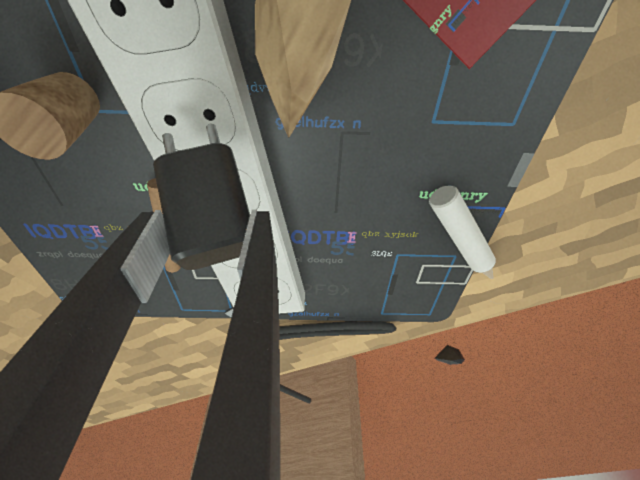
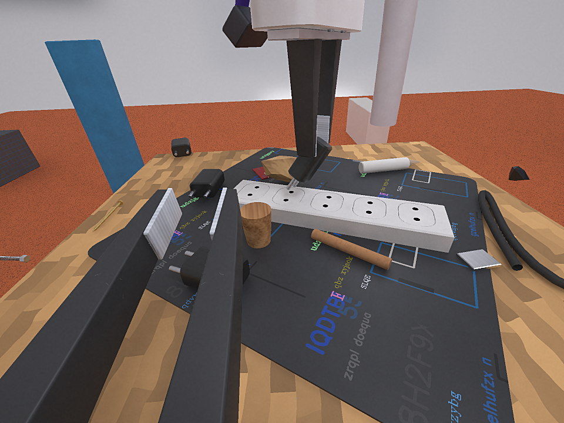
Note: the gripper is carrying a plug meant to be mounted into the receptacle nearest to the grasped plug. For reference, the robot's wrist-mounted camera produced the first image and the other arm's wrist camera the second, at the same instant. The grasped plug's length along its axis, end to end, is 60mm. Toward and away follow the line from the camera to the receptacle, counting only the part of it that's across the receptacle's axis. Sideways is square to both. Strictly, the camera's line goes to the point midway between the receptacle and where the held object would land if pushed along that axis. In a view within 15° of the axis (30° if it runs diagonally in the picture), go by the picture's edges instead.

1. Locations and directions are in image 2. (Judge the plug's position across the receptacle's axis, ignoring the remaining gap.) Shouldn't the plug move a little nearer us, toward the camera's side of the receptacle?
Yes
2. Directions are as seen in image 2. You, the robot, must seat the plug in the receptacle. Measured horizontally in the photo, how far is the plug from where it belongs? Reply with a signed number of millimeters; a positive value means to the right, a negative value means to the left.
+2.5 mm
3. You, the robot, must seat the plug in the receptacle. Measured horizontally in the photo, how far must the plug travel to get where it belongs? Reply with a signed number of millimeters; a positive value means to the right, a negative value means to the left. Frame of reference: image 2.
-2.5 mm
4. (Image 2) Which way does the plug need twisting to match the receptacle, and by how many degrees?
Counterclockwise, 7°
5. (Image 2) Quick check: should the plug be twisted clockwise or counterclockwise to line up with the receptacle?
counterclockwise
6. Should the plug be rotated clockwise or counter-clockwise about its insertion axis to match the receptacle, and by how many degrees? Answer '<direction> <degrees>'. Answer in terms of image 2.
counter-clockwise 7
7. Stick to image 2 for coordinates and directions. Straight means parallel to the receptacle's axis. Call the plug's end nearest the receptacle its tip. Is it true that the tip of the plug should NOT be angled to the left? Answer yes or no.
yes
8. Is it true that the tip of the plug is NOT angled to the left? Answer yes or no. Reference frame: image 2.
no
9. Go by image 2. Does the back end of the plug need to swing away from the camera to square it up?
No
